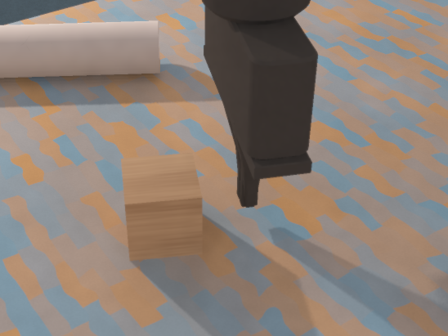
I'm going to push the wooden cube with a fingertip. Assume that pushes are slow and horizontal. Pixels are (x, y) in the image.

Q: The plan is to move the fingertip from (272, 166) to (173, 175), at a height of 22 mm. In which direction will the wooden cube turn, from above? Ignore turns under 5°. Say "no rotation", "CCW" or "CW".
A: CCW
